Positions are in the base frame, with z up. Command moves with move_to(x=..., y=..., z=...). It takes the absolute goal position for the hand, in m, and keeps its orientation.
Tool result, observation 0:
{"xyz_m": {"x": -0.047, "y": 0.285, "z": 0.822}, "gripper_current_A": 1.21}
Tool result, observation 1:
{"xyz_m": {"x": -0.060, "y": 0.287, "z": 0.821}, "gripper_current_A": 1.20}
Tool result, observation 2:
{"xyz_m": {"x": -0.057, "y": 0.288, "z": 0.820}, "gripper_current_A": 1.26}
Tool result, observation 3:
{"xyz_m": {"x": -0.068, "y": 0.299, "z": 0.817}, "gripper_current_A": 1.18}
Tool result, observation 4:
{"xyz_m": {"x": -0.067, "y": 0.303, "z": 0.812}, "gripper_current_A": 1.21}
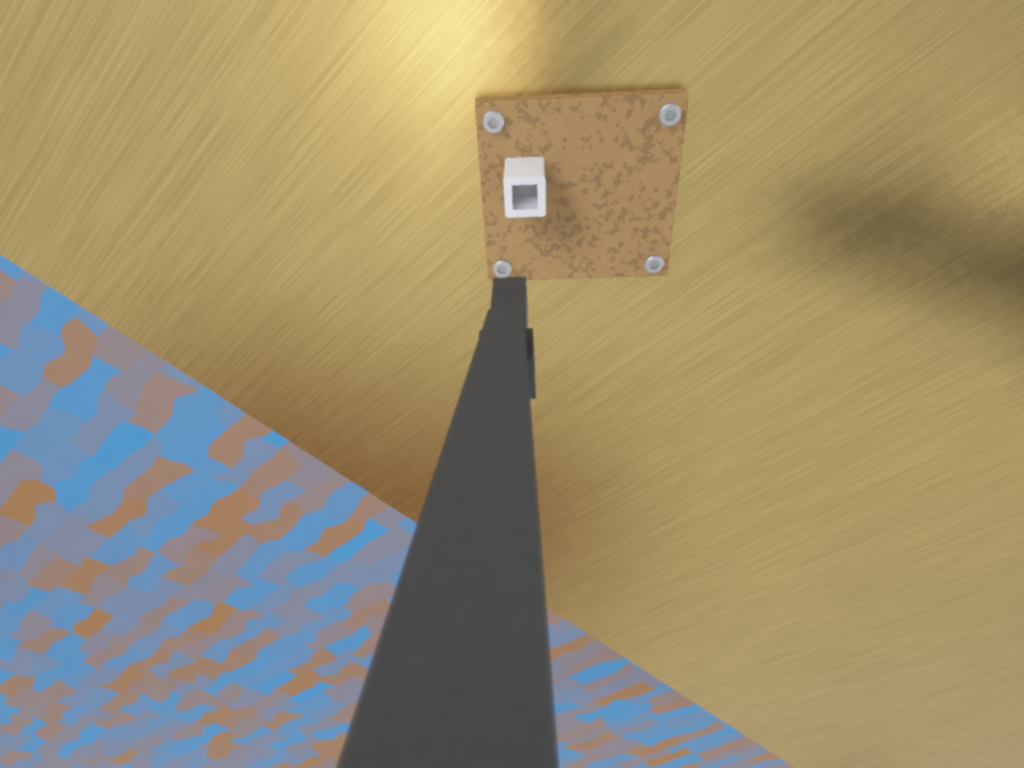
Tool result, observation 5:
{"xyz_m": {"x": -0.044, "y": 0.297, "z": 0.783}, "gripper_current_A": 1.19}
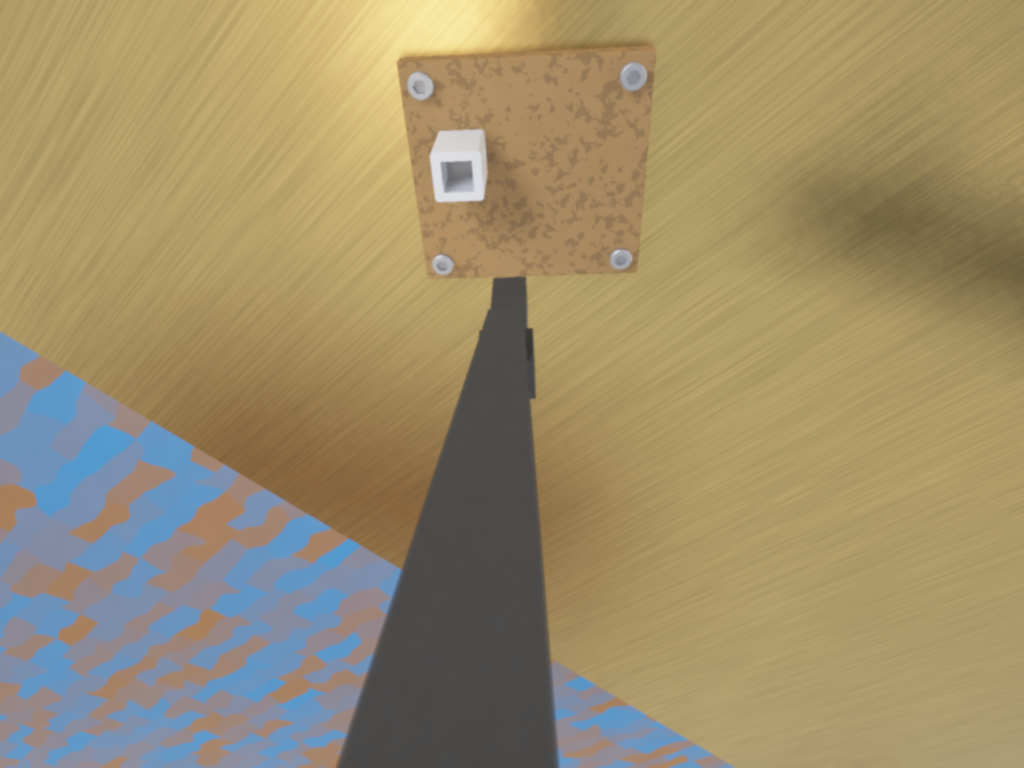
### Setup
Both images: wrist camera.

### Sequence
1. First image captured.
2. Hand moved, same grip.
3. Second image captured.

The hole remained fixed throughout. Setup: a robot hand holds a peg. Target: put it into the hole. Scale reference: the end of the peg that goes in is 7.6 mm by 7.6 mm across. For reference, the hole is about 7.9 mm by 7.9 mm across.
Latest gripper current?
1.19 A
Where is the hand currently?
{"x": -0.044, "y": 0.297, "z": 0.783}
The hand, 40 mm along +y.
move_to(x=-0.044, y=0.337, z=0.783)
